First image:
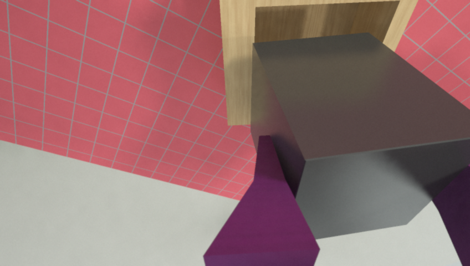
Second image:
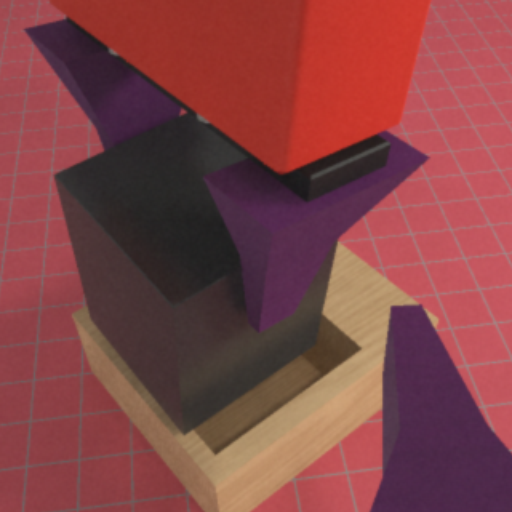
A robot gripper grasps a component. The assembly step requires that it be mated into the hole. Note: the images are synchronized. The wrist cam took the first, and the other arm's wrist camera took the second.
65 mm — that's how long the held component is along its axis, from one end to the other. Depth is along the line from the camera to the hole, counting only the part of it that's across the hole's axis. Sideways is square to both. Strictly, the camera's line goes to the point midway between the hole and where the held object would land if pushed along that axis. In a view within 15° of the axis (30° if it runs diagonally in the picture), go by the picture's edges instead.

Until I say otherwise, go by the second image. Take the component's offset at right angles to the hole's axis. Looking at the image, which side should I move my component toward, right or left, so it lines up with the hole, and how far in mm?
Right, 9.7 mm
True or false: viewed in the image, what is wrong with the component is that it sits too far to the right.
False
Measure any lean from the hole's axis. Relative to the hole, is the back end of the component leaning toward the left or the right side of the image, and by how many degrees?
Toward the right side, 3 degrees
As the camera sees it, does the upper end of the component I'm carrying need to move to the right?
No
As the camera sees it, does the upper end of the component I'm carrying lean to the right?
Yes
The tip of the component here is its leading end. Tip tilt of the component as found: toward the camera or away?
As found, the tip is tilted 5° away from the camera.
